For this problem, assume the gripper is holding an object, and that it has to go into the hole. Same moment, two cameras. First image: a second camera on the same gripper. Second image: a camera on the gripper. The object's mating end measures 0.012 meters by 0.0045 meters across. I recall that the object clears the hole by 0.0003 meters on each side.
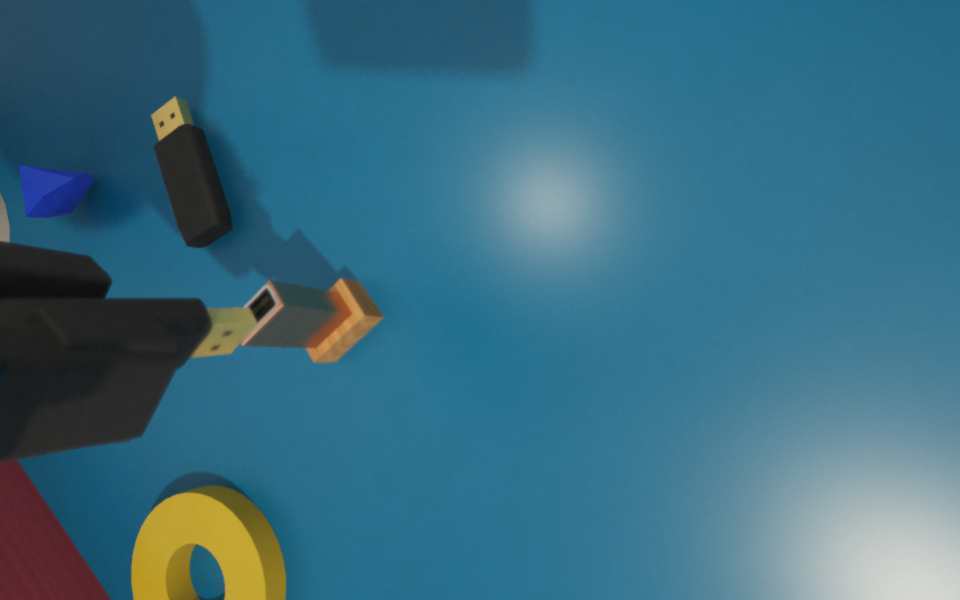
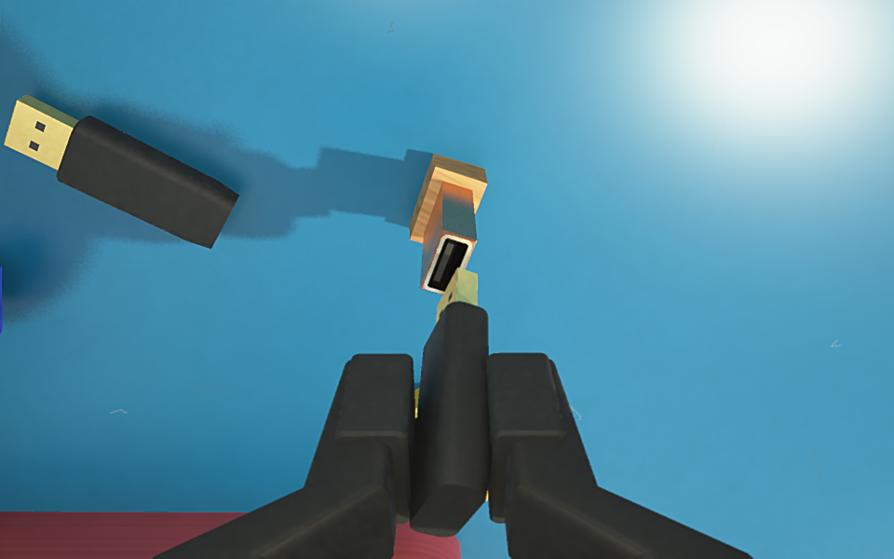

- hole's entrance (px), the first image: (254, 312)
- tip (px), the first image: (240, 330)
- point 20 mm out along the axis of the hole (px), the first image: (176, 304)
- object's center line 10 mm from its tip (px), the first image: (198, 333)
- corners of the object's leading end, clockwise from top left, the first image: (249, 306), (258, 322), (231, 354), (223, 338)
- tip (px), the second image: (456, 290)
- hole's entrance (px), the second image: (447, 266)
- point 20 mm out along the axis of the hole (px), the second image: (447, 322)
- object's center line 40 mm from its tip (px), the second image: (449, 459)
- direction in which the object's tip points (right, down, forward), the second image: [0.04, -0.65, 0.76]
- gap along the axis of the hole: 3.3 mm
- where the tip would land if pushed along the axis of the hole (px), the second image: (456, 281)
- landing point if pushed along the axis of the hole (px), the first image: (251, 331)
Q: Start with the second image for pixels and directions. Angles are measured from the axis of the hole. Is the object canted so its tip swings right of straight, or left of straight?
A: Right
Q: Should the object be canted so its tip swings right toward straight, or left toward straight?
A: Left
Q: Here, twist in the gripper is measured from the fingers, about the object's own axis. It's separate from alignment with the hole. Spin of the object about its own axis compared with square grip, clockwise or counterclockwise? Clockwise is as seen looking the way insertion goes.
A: clockwise
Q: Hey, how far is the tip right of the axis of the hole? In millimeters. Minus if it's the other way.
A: 1.9
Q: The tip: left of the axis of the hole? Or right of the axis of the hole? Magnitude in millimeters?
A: right, 1.9 mm
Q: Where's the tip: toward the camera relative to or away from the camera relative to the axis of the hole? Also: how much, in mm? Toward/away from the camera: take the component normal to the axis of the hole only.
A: away, 3.9 mm
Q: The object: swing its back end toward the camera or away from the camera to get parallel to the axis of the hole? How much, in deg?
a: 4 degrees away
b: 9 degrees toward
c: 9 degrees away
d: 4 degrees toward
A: b
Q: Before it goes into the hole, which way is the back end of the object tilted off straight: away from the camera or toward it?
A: The back end is tilted 9° away from the camera.
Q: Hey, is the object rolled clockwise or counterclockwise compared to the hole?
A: clockwise
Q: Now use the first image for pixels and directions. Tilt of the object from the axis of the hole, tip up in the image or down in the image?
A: up
